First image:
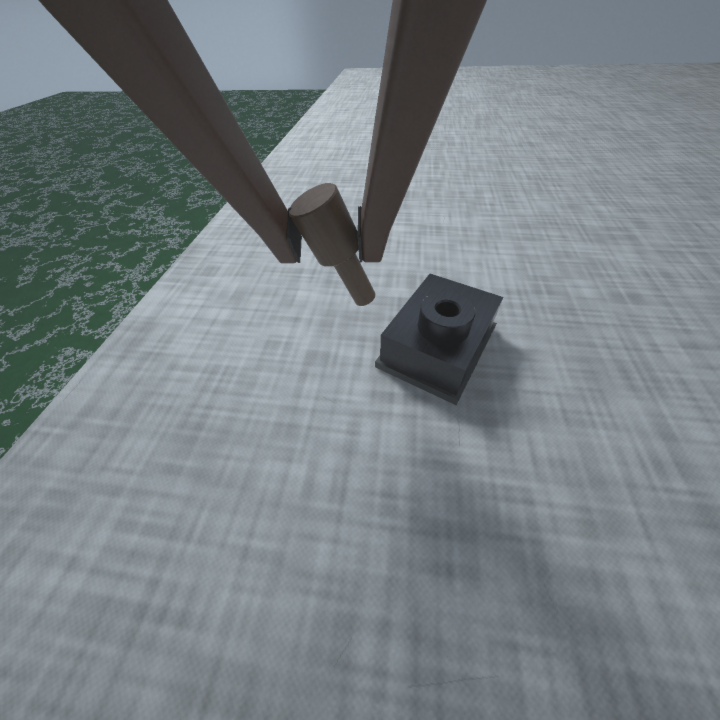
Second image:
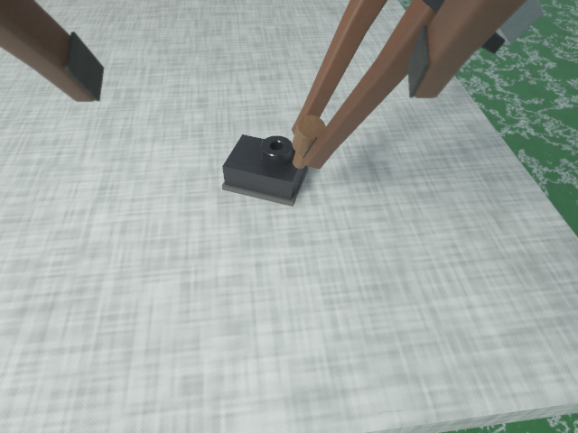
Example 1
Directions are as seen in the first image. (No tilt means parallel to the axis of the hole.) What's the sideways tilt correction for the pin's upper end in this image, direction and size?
Right, 20.7°
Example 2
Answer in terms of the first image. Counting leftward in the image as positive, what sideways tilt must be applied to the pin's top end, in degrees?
-20.7°
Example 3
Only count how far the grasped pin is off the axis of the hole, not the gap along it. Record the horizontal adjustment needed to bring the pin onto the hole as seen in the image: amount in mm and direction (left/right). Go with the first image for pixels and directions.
35.0 mm right
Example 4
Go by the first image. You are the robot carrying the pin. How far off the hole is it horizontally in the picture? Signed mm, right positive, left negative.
-35.0 mm
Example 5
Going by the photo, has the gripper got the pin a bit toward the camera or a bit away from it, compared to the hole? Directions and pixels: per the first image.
A bit toward the camera, 12.9 mm.
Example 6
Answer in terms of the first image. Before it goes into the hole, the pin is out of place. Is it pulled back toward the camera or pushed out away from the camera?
Pulled back
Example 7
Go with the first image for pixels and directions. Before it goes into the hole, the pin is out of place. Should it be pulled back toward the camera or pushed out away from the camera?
Pushed out
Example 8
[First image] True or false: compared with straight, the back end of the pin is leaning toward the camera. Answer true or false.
true
